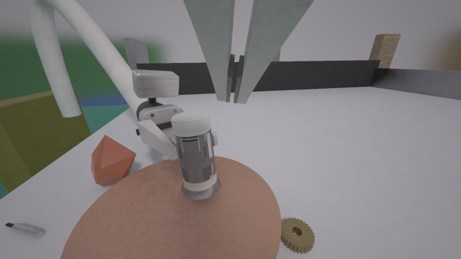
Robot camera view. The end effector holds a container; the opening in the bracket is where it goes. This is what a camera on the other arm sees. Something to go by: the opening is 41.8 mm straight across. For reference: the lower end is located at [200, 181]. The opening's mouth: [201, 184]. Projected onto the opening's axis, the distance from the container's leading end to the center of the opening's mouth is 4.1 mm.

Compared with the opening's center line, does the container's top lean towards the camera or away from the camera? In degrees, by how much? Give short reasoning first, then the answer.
If it were straight, the container would be seen about 51° from end-on
It's seen about 54° from end-on
Its top leans 54 - 51 = 3° away from the camera, so its lower end points towards the camera
Answer: away, 3°
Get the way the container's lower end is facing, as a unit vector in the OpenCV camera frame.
[0.08, 0.93, 0.35]
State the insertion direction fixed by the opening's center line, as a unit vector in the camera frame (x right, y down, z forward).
[0.01, 0.92, 0.39]
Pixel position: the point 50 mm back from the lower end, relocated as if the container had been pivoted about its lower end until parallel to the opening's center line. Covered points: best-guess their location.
[197, 143]
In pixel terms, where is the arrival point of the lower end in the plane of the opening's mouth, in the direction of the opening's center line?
[201, 184]
